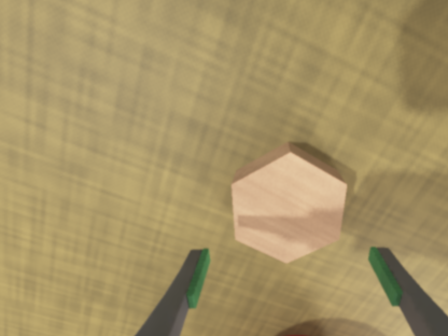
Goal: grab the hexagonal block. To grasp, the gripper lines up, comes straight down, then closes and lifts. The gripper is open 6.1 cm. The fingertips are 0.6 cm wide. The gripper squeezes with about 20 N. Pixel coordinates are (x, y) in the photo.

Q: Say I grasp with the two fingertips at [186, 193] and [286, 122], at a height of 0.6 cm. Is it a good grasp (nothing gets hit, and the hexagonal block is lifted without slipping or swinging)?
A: No
